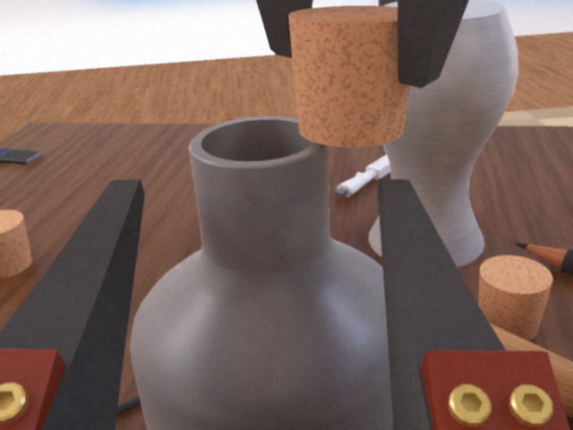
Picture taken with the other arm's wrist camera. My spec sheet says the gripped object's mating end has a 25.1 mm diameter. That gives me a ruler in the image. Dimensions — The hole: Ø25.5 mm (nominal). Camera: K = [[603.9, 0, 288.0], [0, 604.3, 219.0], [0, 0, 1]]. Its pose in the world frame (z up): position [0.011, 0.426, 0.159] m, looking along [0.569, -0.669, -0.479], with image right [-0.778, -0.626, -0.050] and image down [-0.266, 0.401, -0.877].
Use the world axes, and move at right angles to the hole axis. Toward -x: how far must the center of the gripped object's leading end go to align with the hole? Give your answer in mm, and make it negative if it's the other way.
-15.5

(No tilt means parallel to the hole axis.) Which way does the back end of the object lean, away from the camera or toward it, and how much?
Away from the camera, 2 degrees.

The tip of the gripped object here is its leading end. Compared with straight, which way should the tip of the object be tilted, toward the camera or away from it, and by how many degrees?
Away from the camera, 2°

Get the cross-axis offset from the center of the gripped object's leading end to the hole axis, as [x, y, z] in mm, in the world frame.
[15.5, 13.6, 0.0]

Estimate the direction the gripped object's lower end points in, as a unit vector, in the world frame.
[0.00, 0.05, -1.00]

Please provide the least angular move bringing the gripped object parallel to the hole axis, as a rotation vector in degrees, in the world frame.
[-3, 0, 0]

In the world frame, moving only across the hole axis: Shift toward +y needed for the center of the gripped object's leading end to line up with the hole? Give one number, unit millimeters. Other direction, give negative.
13.6

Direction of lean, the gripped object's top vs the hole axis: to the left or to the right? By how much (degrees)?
2° right

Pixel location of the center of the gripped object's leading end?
x=350, y=129

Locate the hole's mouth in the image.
x=258, y=138

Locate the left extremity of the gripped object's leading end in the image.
x=299, y=130

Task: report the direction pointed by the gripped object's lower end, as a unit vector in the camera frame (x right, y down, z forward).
[0.02, 0.90, 0.44]

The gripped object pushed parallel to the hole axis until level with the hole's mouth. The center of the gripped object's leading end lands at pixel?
x=350, y=132

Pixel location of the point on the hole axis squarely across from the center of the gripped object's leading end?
x=258, y=135

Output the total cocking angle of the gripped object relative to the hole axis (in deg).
3
